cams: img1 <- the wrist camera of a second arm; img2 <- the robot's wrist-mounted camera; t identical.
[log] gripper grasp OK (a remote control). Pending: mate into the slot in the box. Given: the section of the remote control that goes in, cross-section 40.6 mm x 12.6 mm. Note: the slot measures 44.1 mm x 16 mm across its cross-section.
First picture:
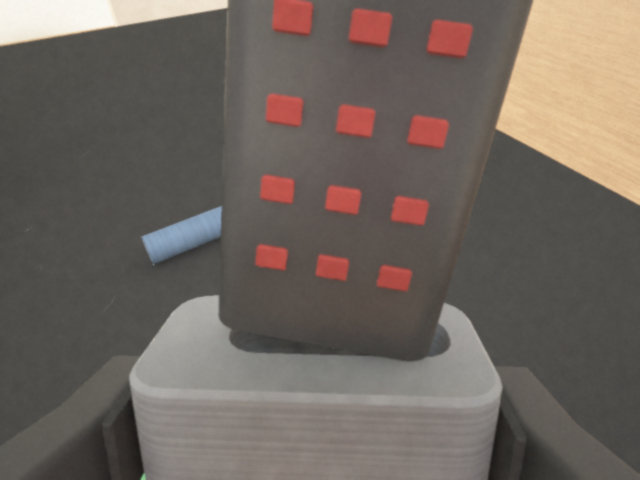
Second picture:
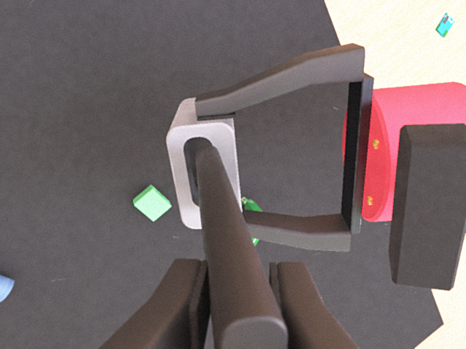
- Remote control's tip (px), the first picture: (323, 326)
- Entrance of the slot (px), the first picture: (338, 332)
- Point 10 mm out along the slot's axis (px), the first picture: (339, 287)
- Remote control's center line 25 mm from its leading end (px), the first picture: (342, 208)
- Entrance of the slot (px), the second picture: (202, 174)
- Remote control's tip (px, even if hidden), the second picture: (208, 180)
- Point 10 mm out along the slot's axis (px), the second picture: (201, 182)
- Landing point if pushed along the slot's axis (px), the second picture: (209, 178)
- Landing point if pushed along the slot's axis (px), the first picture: (323, 341)

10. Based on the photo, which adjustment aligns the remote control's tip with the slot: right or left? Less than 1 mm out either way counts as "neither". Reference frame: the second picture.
Left

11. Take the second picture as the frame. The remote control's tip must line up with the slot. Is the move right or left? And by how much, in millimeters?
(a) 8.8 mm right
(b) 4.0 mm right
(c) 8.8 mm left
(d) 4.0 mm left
d

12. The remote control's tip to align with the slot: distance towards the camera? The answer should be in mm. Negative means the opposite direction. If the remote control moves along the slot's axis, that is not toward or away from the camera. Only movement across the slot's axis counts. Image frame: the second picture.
2.1

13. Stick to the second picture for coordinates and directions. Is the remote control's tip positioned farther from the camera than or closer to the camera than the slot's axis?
Farther

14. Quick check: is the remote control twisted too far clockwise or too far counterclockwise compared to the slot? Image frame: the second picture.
clockwise

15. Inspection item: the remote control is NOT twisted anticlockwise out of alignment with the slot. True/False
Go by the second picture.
True

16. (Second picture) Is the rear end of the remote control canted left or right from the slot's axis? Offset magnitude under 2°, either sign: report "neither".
Right

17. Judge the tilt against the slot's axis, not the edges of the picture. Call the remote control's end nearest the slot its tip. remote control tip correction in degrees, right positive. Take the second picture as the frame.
5

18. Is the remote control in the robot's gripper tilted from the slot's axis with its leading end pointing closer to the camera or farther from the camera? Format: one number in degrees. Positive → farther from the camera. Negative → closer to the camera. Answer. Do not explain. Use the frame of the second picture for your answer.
9

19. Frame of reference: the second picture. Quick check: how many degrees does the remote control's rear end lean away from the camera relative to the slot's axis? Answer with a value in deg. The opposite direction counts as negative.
-9

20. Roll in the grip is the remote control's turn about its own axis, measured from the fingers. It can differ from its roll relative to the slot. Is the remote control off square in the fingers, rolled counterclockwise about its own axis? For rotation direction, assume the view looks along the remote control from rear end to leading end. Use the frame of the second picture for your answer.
Yes
